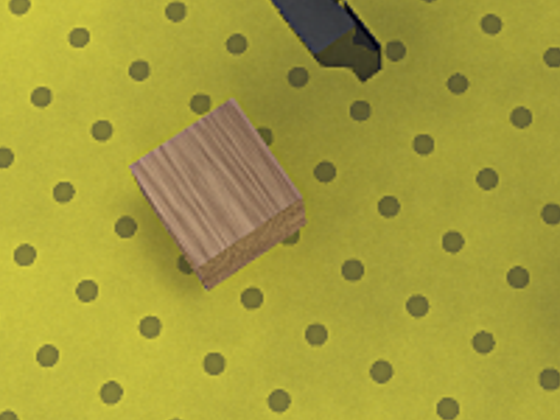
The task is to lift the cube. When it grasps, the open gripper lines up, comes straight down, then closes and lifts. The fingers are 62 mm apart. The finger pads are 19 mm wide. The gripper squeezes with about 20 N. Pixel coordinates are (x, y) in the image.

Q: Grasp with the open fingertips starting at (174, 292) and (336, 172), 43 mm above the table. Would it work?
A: No
